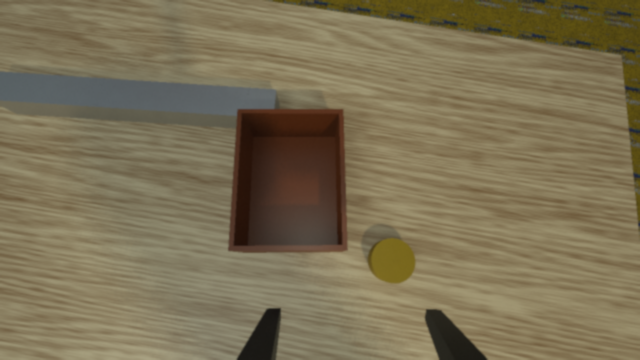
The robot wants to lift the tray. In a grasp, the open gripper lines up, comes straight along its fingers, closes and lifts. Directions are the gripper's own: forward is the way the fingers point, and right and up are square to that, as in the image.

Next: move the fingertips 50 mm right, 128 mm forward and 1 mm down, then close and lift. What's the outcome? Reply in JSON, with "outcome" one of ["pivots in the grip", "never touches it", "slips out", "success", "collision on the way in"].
{"outcome": "collision on the way in"}

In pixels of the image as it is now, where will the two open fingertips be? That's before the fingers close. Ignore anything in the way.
[354, 203] and [433, 204]

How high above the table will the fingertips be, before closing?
41 mm
